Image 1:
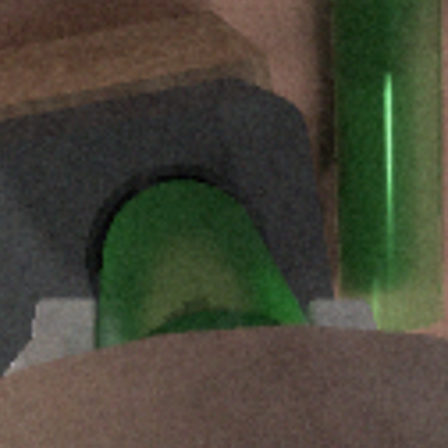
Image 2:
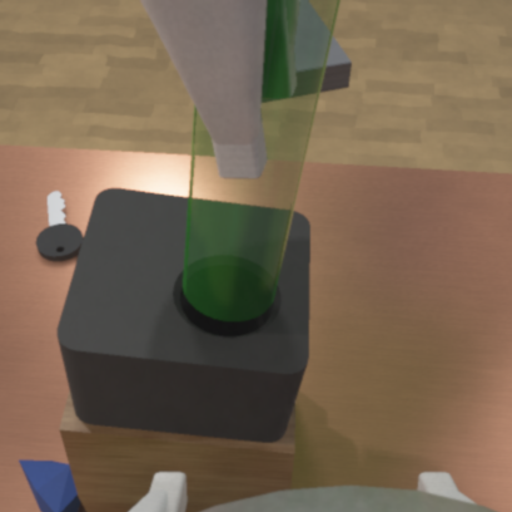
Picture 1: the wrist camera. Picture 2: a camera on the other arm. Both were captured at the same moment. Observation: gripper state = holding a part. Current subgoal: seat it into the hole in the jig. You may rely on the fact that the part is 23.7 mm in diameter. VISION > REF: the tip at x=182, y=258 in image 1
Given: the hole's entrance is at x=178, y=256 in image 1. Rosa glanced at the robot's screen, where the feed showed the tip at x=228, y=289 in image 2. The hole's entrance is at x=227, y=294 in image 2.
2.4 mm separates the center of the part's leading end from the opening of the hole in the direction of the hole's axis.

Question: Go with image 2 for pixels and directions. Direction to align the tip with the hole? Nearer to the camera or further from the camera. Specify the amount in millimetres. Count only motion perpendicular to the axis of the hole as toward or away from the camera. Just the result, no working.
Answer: 0 mm
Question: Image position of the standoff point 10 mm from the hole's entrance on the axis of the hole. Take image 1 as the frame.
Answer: x=186, y=271
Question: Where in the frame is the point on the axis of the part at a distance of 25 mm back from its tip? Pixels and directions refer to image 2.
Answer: x=240, y=210
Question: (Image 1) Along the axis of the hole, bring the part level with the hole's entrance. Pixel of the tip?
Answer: x=180, y=254
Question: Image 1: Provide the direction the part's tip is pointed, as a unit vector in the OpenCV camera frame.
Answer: [0.00, -0.10, 1.00]
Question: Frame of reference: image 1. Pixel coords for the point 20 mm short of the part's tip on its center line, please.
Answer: x=189, y=290
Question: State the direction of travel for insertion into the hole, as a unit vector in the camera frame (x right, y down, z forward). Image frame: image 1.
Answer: [-0.08, -0.10, 0.99]
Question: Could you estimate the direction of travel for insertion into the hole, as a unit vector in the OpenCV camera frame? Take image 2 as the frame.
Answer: [-0.12, 0.55, 0.83]
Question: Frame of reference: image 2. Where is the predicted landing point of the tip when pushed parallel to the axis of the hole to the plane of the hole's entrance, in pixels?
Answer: x=228, y=295
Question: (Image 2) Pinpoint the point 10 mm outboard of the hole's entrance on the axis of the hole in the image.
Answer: x=230, y=268
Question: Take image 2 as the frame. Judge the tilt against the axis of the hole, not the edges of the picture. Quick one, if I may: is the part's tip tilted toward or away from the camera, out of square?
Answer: Toward
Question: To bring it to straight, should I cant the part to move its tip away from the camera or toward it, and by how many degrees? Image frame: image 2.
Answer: Tip away from the camera, 4°
